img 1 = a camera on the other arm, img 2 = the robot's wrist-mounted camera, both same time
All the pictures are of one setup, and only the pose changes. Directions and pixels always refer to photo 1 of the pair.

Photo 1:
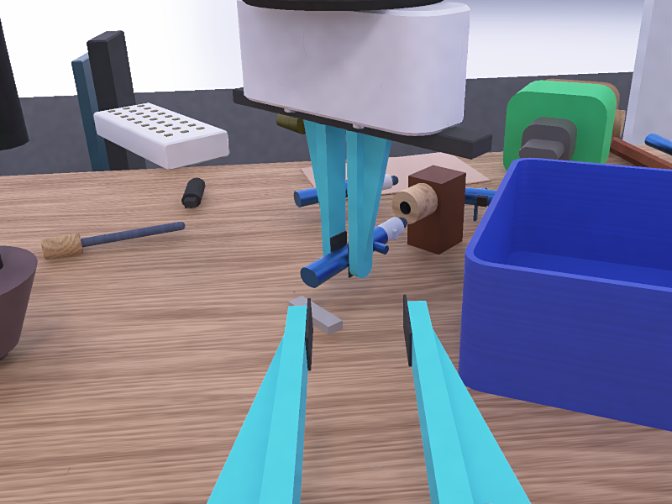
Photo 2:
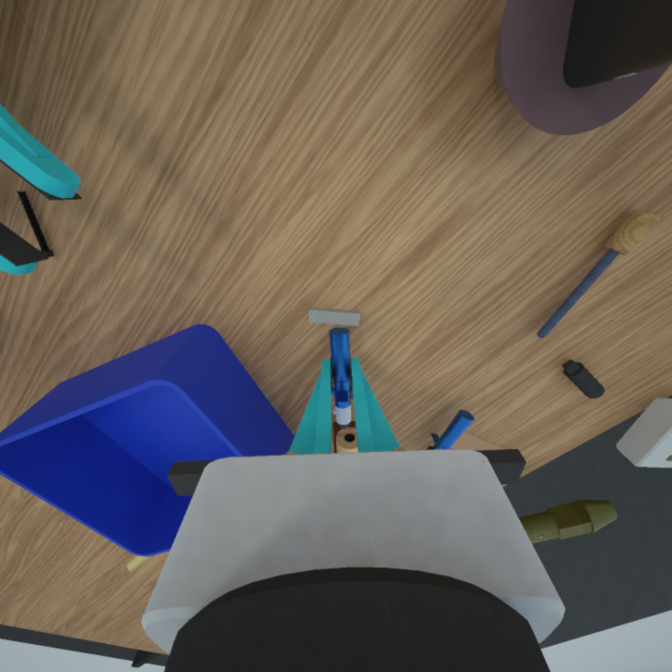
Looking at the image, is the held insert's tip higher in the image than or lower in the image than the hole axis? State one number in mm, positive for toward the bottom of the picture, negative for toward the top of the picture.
5.2
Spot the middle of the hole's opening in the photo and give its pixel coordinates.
(405, 208)

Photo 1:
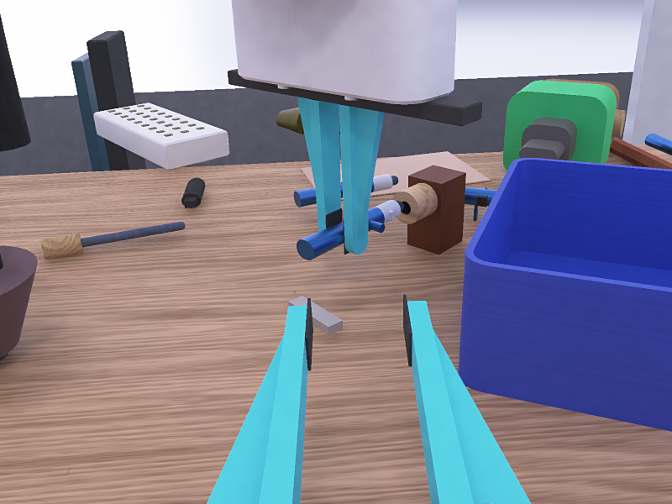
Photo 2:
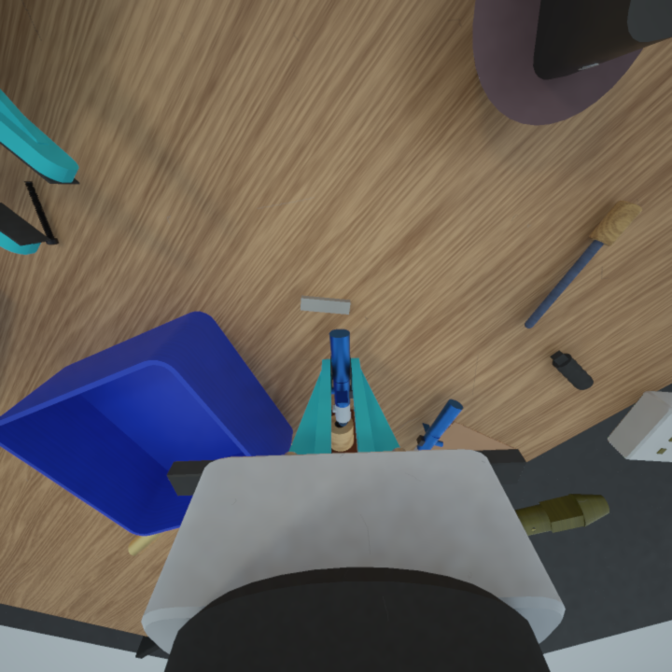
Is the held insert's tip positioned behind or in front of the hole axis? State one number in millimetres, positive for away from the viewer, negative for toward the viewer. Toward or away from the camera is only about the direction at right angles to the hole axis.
1.1
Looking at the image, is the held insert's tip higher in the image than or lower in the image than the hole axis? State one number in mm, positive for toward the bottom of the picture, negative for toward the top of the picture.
-1.9
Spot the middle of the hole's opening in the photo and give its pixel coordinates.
(405, 208)
